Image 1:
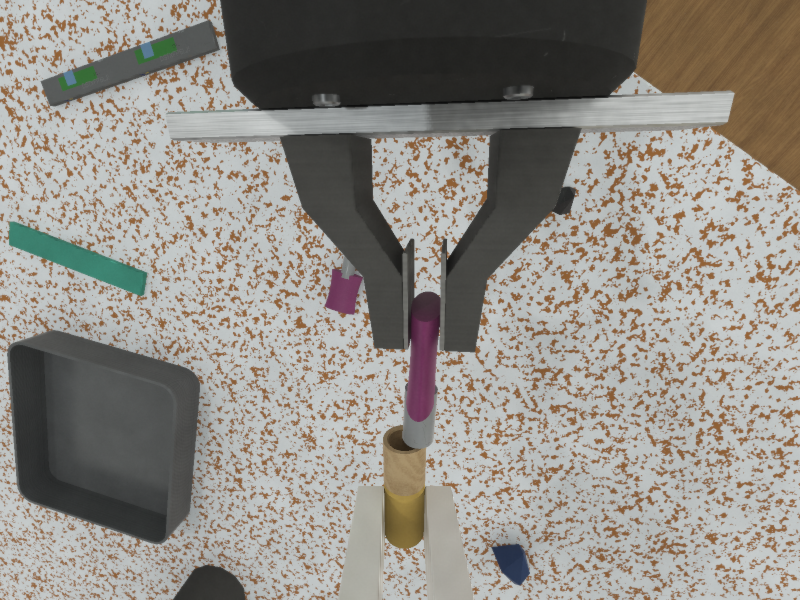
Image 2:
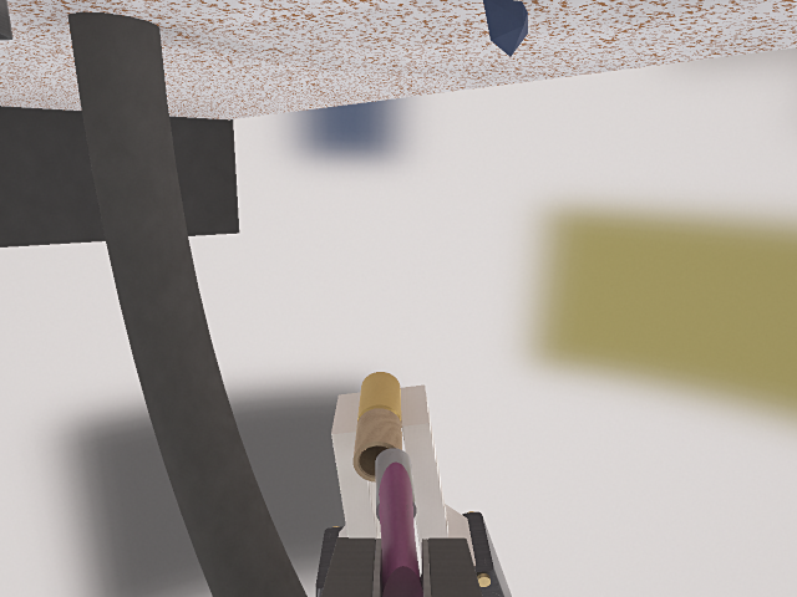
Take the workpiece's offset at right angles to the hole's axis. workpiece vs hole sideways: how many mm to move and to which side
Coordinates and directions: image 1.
4.1 mm, left
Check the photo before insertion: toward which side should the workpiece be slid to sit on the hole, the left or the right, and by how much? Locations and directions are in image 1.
The left, 4.1 mm
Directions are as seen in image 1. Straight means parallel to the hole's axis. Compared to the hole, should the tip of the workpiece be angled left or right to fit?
Right.
